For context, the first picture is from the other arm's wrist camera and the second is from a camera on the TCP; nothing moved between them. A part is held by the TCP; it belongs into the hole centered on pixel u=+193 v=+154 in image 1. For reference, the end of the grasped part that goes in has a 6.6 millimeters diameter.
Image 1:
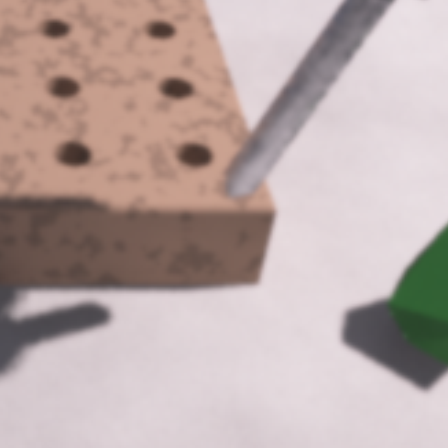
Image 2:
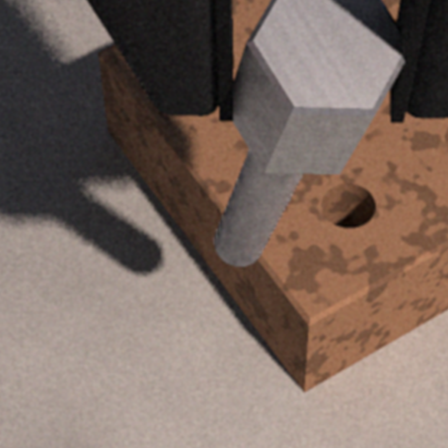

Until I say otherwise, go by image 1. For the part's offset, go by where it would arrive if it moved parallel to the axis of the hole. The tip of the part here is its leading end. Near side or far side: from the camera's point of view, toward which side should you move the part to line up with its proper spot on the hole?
Far side

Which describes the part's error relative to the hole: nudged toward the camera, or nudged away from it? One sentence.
It's nudged toward the camera.

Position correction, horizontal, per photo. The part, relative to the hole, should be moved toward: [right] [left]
Left

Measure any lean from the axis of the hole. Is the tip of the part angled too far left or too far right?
Too far left

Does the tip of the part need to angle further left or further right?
Further right

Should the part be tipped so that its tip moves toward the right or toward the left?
Its tip should move toward the right.
